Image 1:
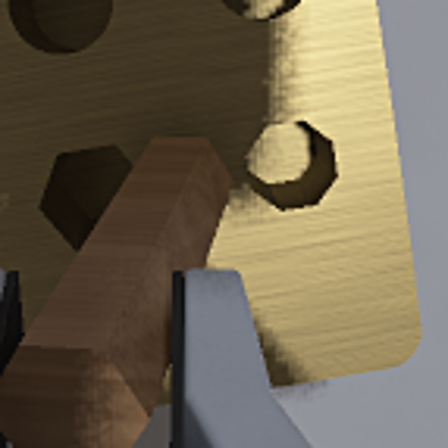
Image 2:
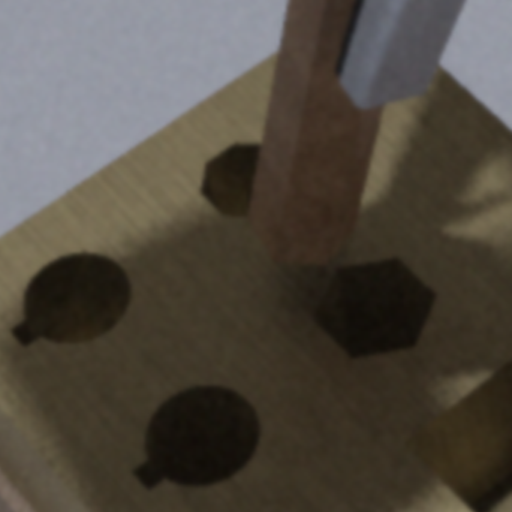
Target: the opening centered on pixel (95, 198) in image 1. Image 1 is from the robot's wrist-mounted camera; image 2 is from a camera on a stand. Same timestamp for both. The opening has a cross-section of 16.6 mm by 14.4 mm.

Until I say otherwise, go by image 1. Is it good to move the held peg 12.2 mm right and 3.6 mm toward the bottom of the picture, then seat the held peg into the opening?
No. That move goes the wrong way. Swing the held peg's rear end 8 deg right and 10 deg toward the top of the picture, pivoting on its tip. Twist it 9 deg counterclockwise, as seen from its rear end. Move the held peg 12.2 mm left and 3.6 mm toward the bottom of the picture. Then push it straight in.
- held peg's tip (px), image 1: (181, 180)
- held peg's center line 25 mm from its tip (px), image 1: (148, 247)
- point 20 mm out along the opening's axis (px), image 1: (82, 223)
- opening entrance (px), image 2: (375, 307)
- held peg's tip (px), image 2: (301, 222)
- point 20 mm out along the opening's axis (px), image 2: (361, 220)
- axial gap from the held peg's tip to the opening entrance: 7.6 mm
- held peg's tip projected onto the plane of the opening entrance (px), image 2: (307, 255)
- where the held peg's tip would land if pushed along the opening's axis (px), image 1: (181, 173)
